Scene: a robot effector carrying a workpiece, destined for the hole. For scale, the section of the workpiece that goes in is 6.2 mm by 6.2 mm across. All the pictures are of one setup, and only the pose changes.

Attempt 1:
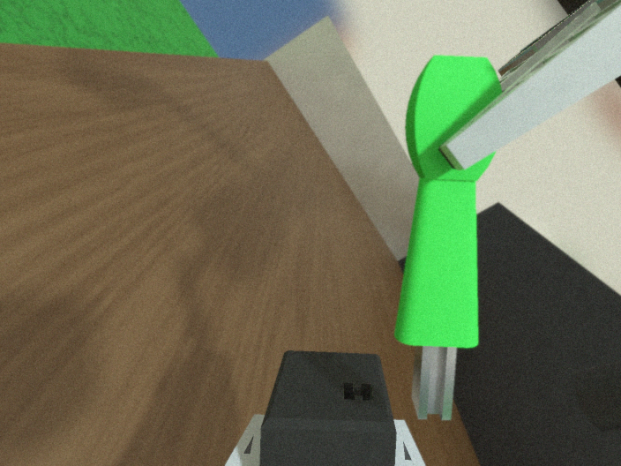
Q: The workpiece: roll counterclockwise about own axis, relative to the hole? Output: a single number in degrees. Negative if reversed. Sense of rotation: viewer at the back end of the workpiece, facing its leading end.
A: 0
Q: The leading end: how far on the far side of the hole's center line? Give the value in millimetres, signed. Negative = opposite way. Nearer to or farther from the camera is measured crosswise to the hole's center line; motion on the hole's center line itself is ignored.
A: -16.6
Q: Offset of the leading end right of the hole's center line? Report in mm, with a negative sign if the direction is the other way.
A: +15.9
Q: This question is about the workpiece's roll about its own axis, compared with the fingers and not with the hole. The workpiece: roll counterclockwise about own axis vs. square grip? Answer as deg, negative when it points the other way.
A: 0
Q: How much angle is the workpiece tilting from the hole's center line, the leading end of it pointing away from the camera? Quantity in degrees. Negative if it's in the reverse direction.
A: +2
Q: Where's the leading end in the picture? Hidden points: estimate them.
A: [430, 409]
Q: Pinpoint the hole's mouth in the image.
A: [357, 390]

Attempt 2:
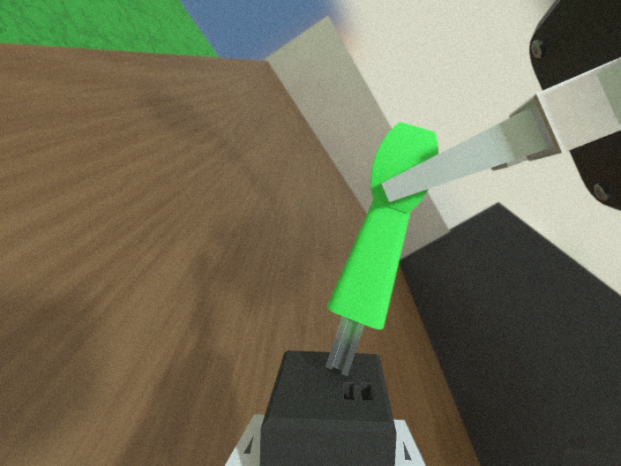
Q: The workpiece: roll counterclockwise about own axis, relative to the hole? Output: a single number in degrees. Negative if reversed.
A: -11
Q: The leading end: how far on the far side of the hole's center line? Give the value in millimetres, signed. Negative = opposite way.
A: +6.6
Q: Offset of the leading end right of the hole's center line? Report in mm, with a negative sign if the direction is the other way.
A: -5.3
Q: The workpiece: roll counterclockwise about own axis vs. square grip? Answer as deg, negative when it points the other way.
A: 0
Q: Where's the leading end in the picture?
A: [338, 366]
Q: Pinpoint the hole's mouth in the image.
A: [357, 390]
